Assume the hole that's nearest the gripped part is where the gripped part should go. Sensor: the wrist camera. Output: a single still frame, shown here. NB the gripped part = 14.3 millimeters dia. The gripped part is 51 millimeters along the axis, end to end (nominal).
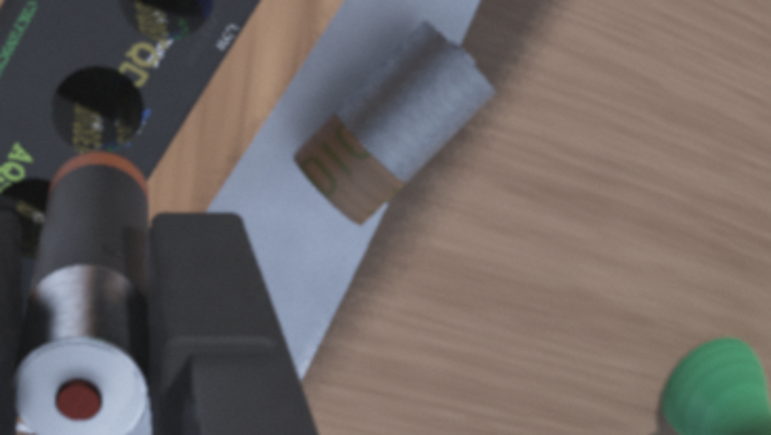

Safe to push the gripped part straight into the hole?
Not yet. Swing the gripped part's rear end 3 degrees to the right, pivoting on its leading end. Then push it straight in.
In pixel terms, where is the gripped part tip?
(99, 194)
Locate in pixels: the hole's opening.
(97, 110)
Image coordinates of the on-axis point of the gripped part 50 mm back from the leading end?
(79, 396)
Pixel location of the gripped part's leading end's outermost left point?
(50, 195)
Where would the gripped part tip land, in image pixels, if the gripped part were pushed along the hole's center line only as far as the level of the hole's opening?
(97, 113)
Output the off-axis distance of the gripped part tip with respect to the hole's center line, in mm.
0.6 mm
